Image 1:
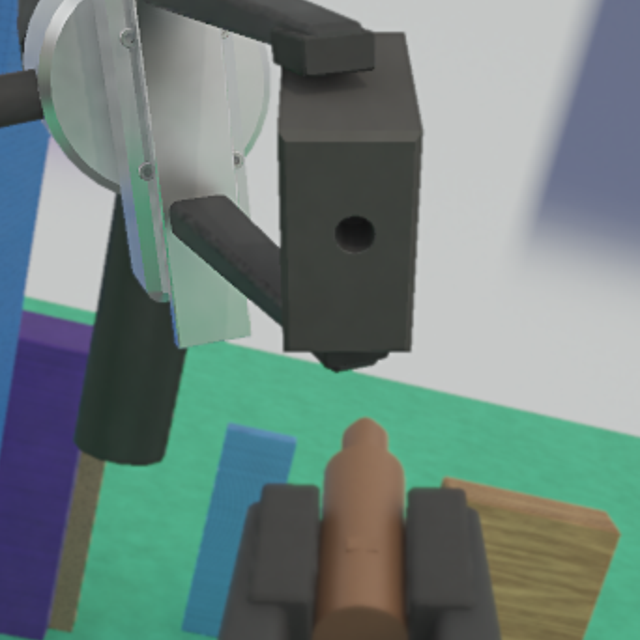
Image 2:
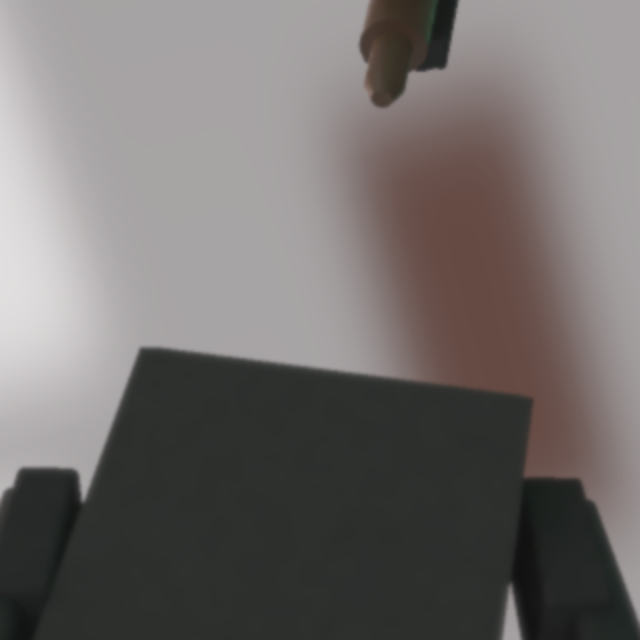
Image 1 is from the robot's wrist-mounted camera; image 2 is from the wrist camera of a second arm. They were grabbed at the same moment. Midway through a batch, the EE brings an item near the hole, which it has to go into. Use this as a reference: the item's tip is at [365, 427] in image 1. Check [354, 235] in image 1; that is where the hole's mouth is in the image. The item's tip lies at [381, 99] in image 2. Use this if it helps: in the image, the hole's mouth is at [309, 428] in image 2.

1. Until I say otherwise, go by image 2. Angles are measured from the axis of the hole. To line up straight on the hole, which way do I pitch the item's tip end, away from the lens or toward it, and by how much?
Toward the lens, 2.5°
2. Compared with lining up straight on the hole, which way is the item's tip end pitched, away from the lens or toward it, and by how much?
Away from the lens, 2.5°
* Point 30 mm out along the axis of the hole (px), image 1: [360, 332]
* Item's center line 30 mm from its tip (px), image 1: [361, 593]
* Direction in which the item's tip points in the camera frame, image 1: [0.02, -0.60, 0.80]
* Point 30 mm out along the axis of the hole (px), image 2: [358, 233]
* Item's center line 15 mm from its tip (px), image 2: [397, 25]
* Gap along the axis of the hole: 0.0548 m
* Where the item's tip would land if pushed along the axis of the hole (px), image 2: [297, 425]
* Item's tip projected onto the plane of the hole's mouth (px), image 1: [354, 227]
